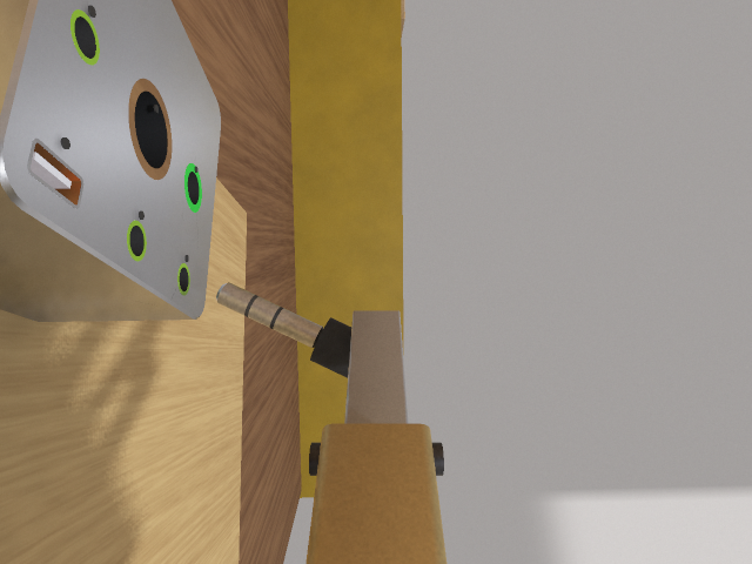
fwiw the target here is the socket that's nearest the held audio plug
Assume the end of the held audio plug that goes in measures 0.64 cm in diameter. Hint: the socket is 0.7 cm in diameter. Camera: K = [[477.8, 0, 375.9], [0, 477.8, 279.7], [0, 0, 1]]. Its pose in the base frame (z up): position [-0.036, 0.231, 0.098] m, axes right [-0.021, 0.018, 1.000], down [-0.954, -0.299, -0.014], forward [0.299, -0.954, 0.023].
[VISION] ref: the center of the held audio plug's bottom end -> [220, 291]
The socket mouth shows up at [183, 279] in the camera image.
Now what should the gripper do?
Tilt the held audio plug's back end 26° up in the image and 4° away from the camera, pivoting on its leading end. Move the held audio plug 3.5 mm up in the image and 6.1 mm away from the camera. Then guide it straight in.

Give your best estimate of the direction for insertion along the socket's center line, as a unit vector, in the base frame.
[0.00, 0.00, -1.00]

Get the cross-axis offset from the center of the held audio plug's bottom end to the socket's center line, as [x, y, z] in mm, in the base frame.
[5.1, -4.8, 0.0]

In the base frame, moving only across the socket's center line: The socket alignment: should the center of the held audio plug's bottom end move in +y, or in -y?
-y

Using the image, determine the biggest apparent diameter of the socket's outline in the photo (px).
25 px

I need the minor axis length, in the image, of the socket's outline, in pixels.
9 px

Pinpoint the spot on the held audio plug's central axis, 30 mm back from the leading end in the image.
[320, 338]

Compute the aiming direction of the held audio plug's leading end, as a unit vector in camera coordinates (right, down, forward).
[-0.91, -0.42, 0.04]

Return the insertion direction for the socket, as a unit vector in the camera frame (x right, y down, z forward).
[-1.00, 0.01, -0.02]

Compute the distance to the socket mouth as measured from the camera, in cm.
14.6 cm

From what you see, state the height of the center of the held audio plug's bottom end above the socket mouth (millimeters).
12.2 mm

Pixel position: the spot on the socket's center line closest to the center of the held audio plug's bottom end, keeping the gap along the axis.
[227, 278]

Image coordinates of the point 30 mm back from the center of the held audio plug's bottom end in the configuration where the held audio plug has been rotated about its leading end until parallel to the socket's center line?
[331, 289]

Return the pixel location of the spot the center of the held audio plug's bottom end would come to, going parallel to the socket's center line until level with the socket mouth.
[175, 292]
